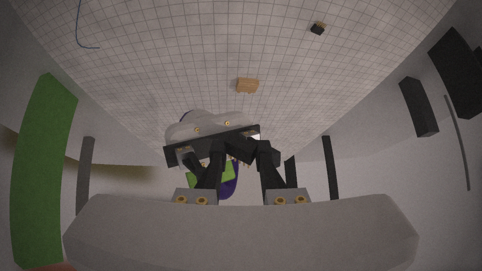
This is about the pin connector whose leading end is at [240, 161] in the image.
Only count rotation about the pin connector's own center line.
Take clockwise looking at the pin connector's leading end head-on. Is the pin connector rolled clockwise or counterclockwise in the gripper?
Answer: Counterclockwise

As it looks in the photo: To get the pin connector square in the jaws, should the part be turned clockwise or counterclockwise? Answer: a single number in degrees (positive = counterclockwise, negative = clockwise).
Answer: 30

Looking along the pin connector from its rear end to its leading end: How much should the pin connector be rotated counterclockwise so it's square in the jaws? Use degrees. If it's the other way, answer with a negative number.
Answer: 30

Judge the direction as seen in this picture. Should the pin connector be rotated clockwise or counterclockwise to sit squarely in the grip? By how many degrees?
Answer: 30° counterclockwise
